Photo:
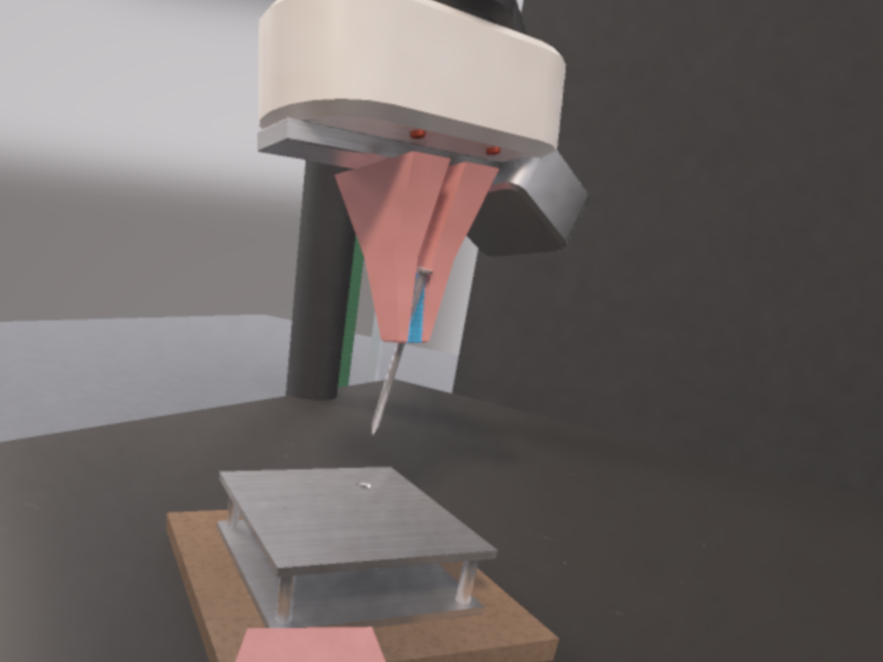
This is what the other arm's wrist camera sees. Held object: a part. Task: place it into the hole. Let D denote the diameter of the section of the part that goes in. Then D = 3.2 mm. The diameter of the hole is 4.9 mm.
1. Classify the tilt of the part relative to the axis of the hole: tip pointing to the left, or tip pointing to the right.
Left
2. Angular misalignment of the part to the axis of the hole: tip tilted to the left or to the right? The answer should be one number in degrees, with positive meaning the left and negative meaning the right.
9
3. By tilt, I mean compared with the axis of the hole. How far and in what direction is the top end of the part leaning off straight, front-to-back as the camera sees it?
3° toward the camera
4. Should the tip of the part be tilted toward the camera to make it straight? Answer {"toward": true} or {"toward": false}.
{"toward": true}
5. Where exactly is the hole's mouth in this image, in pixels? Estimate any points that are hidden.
(363, 485)
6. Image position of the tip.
(372, 434)
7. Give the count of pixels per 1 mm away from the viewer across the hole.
0.8
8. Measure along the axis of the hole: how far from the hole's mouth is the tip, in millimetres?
22.0 mm
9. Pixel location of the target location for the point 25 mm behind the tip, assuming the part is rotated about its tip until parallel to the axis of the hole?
(381, 372)
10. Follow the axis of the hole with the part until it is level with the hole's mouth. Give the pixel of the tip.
(365, 485)
